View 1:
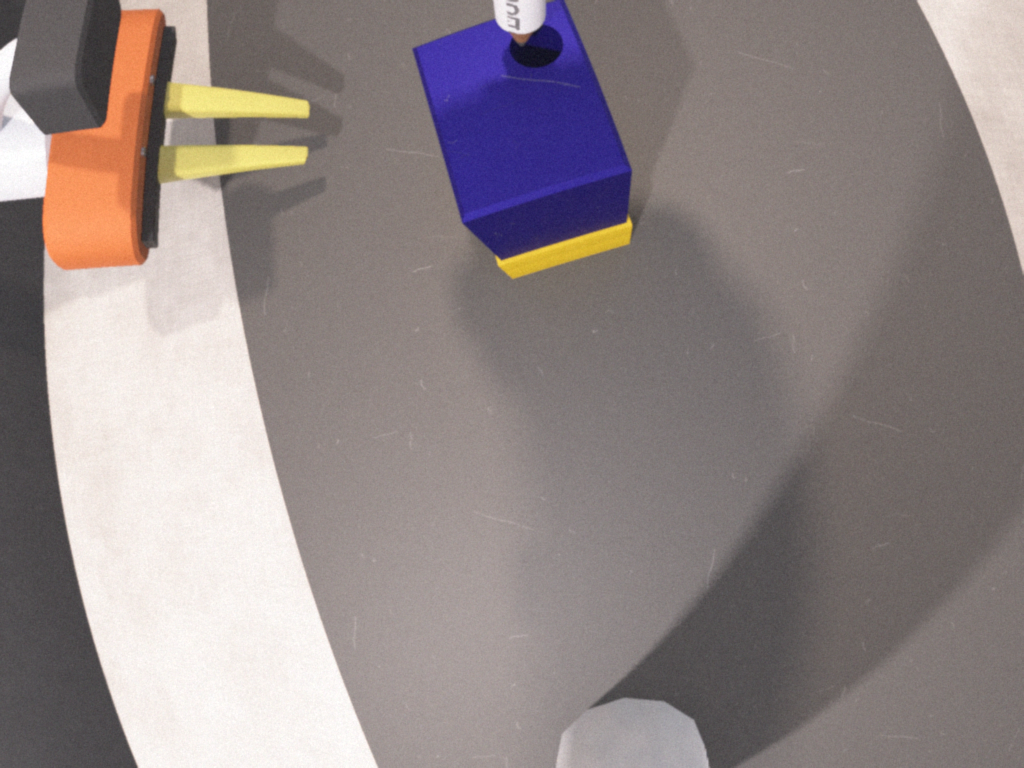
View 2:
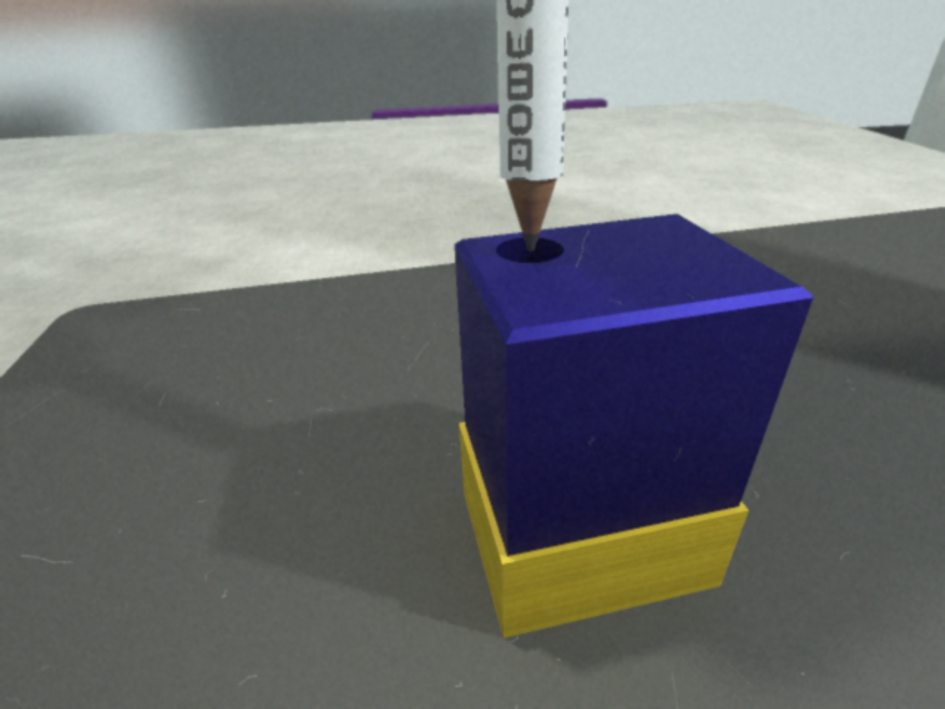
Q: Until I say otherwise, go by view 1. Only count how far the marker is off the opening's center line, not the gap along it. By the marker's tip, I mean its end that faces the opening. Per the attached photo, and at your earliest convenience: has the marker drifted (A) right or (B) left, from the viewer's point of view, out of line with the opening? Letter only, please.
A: B
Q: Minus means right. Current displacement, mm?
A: 4.1 mm
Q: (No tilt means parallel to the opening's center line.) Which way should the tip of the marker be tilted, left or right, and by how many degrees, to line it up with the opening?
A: Right, 7 degrees
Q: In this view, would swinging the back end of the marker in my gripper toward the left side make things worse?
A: No
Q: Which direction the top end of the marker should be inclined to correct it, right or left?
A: It should be inclined to the left.
